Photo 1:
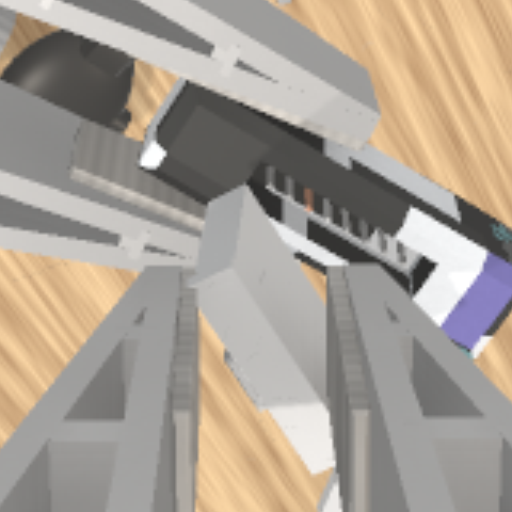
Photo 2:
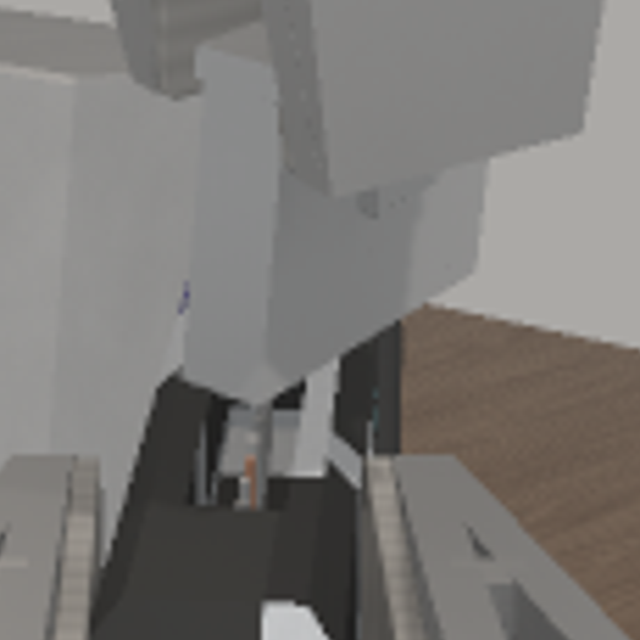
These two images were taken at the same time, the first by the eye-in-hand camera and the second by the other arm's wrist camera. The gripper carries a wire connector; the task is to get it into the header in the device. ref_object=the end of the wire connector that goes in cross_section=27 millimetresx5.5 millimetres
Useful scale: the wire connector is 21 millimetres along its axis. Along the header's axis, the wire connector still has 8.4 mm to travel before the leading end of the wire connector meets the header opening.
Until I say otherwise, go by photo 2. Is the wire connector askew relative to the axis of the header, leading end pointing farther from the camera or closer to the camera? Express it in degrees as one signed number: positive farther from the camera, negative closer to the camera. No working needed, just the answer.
0
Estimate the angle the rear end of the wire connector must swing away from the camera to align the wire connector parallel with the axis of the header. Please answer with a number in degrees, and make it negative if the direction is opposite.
0
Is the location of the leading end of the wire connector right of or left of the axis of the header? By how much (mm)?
right, 5 mm
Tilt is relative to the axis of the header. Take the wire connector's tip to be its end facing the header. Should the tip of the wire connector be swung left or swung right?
It should be swung right.
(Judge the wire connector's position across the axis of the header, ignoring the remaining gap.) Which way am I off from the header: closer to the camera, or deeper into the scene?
Closer to the camera.
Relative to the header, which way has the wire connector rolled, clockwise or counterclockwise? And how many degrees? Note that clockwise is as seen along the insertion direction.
clockwise, 28 degrees
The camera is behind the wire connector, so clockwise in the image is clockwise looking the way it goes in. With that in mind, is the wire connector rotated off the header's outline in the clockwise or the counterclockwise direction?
It's rotated off in the clockwise direction.
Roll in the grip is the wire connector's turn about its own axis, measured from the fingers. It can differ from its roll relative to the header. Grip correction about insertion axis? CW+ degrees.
+30°
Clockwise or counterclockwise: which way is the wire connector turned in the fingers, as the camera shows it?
counterclockwise
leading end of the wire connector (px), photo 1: (281, 274)
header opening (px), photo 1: (337, 231)
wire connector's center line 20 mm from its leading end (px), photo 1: (273, 367)
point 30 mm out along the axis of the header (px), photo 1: (346, 349)
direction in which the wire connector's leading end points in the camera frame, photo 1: [0.08, -0.35, 0.93]
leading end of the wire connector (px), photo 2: (337, 325)
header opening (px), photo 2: (255, 407)
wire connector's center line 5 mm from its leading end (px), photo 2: (344, 252)
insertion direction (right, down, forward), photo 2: [0.01, 0.96, 0.29]
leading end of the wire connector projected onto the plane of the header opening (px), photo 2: (335, 446)
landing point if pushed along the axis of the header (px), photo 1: (281, 244)
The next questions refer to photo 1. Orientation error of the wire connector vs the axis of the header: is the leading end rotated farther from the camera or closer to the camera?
closer
